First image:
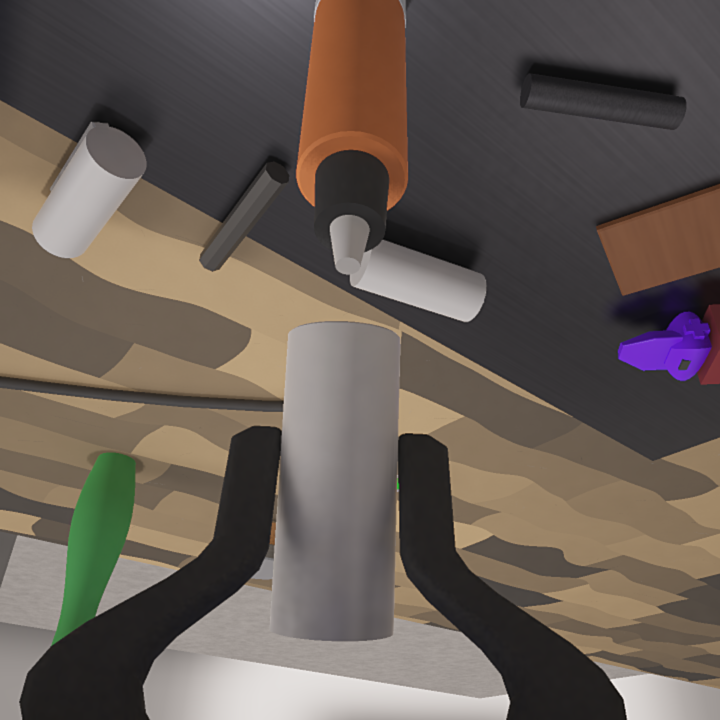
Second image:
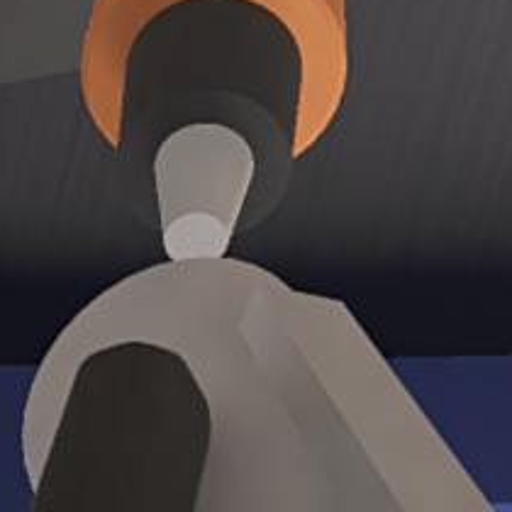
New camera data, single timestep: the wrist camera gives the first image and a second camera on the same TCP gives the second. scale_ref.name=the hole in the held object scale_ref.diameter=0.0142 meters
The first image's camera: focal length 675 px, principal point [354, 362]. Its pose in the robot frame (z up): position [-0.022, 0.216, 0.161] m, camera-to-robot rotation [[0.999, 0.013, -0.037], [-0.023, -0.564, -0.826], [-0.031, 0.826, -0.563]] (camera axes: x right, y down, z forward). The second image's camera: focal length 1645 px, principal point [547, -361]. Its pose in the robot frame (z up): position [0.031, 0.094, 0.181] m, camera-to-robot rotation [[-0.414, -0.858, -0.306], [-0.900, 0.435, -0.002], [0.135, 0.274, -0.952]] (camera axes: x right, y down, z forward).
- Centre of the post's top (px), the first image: [347, 266]
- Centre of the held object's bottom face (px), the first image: [344, 336]
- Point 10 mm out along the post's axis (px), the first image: [345, 313]
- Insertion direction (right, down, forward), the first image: [0.03, -0.83, 0.56]
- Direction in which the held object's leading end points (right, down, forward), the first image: [0.04, -0.97, 0.23]
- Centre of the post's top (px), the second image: [196, 240]
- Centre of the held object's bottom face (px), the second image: [175, 399]
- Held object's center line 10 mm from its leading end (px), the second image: [224, 498]
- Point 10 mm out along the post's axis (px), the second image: [184, 342]
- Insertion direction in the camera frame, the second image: [-0.13, -0.27, 0.95]
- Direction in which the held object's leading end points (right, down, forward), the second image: [-0.45, -0.12, 0.88]
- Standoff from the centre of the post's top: 14.8 mm
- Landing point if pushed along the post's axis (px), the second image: [193, 240]
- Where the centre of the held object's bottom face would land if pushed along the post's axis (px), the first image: [347, 265]

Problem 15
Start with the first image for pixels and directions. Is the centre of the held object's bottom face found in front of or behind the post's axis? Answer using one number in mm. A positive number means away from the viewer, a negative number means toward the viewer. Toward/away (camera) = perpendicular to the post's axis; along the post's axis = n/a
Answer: -0.2

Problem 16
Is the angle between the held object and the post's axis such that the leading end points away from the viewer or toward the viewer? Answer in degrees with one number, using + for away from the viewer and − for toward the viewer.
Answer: -21

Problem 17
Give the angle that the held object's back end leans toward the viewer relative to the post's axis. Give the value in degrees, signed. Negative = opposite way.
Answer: -21

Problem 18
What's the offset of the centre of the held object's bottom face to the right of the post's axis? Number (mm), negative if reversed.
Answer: 0.0

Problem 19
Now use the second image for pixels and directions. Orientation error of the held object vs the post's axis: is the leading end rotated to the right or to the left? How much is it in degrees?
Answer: Left, 18°
